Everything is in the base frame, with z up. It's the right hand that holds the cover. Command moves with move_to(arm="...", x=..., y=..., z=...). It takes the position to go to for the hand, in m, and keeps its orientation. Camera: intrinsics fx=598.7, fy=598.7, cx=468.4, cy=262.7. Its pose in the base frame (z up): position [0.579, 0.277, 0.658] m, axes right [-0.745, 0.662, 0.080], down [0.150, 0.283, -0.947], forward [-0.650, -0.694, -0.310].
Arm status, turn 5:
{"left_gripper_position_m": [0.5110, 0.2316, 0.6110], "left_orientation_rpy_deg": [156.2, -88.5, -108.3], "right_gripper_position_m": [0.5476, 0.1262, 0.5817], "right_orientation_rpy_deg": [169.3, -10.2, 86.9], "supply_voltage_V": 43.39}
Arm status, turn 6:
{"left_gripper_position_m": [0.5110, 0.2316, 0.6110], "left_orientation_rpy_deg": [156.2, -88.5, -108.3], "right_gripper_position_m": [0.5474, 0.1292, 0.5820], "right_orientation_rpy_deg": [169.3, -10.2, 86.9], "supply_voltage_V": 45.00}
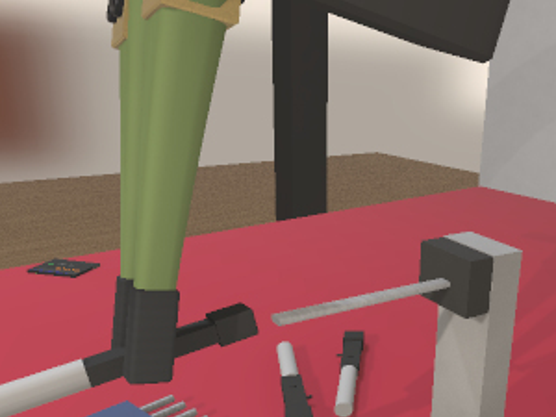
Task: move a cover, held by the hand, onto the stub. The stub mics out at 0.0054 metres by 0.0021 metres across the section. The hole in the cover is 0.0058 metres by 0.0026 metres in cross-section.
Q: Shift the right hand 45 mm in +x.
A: move_to(arm="right", x=0.5924, y=0.1292, z=0.5820)
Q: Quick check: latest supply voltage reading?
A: 45.00 V
